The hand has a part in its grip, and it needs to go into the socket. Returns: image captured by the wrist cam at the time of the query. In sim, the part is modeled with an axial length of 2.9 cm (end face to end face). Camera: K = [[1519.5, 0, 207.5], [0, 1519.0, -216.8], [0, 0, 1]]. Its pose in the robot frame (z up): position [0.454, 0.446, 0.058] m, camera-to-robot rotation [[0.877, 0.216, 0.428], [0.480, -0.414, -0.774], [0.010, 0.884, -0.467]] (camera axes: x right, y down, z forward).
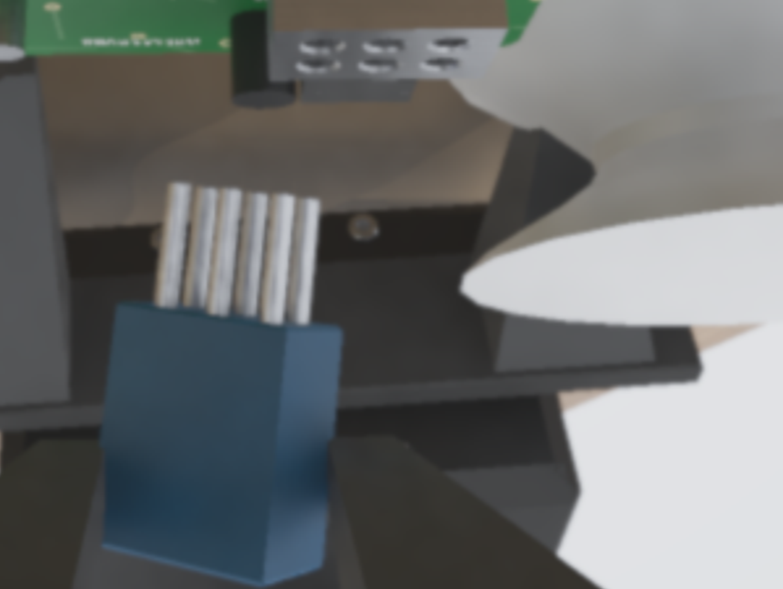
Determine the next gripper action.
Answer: Tilt the part's back end 8.0° right and 11.3° to the near side, pivoting on its leading end. Turn it 27.4° clockwise, as seen from its back end. Move the part 12.3 mm right and 15.2 mm to the near side. Then guide it straight in.
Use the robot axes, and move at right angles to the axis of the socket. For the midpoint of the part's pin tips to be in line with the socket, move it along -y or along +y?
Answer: +y
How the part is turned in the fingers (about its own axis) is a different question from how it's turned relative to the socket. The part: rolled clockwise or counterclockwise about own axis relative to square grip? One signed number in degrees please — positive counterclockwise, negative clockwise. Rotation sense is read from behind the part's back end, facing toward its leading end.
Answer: 28.2
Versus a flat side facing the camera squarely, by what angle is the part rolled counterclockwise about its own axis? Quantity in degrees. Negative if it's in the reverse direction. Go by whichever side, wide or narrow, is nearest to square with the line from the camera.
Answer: 27.2
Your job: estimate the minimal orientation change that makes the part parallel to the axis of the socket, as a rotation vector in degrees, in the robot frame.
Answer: [-14, 1, 0]
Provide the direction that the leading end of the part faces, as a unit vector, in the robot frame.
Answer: [0.01, 0.24, -0.97]
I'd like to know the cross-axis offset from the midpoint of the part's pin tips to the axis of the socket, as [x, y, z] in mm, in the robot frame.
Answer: [2.1, 19.4, 0.0]
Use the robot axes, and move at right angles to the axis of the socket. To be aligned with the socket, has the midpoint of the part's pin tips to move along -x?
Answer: no
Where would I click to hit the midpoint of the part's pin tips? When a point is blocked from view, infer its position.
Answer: (243, 191)
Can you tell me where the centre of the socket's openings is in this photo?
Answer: (383, 55)
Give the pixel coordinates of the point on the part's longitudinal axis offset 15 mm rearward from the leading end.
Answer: (224, 372)
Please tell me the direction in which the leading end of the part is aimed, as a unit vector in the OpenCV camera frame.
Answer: [0.11, -0.95, 0.27]
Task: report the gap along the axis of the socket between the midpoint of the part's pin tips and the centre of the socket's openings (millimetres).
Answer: 7.2 mm
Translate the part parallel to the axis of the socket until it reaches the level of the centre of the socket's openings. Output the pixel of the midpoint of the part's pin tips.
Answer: (241, 111)
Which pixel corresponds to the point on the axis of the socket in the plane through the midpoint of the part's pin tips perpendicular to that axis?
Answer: (389, 143)
